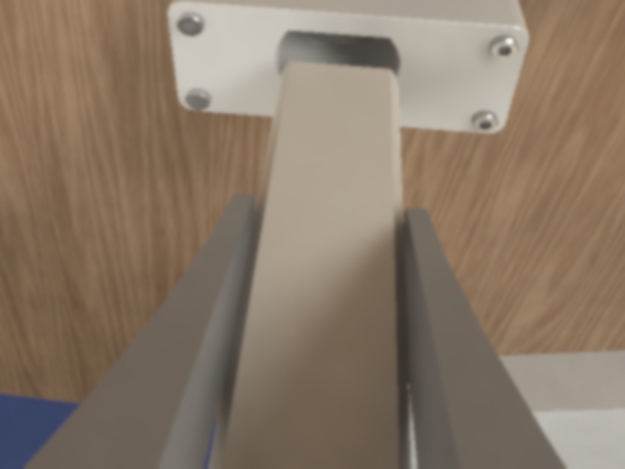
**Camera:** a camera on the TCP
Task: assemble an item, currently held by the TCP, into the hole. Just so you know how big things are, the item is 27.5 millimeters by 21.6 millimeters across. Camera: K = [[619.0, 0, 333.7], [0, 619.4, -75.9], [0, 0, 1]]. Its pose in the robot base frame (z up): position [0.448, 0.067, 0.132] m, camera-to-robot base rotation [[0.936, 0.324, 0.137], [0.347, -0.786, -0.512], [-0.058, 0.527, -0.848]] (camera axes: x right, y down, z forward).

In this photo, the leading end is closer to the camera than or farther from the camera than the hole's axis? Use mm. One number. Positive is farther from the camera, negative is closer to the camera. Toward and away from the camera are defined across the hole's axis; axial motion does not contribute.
2
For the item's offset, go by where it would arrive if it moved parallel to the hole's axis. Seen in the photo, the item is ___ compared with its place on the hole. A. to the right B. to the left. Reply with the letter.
A
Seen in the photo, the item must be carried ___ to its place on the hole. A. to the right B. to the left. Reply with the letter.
B
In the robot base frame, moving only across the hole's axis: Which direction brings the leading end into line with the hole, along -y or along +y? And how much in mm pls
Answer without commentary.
2 mm +y
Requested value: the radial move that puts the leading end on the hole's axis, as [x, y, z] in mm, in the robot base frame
[-1.5, 2.0, 0.0]
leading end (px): (338,86)
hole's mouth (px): (337,62)
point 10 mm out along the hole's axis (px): (334,94)
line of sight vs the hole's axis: 44 deg
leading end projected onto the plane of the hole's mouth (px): (340,69)
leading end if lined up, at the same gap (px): (335,78)
